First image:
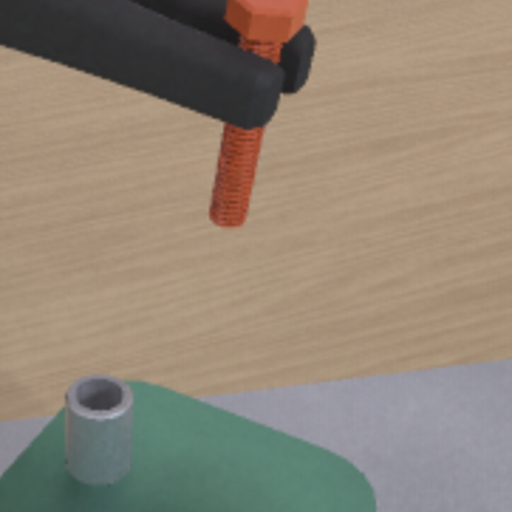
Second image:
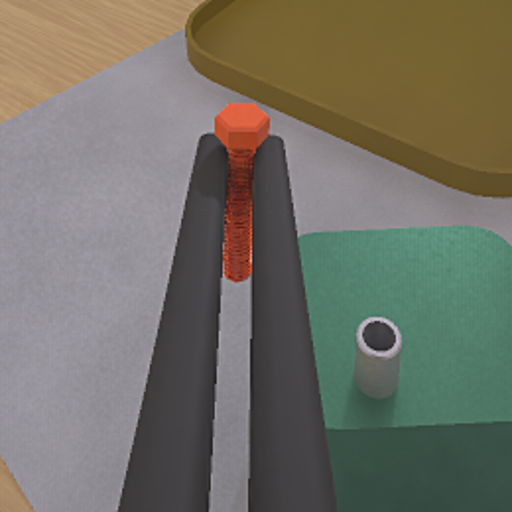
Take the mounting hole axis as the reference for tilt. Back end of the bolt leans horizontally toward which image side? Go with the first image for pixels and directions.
Right

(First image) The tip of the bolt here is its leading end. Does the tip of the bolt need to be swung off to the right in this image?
Yes.

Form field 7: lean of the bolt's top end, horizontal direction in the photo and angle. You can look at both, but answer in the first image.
Right, 4°

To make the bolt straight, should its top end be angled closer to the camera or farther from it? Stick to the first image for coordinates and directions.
It should be angled farther from the camera.

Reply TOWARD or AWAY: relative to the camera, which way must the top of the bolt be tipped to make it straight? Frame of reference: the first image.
AWAY

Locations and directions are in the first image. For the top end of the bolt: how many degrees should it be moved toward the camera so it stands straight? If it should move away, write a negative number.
-6°

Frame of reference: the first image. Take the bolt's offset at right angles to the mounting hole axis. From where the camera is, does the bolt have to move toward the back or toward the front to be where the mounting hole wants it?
front

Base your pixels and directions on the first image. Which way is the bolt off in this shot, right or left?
It's off to the right.
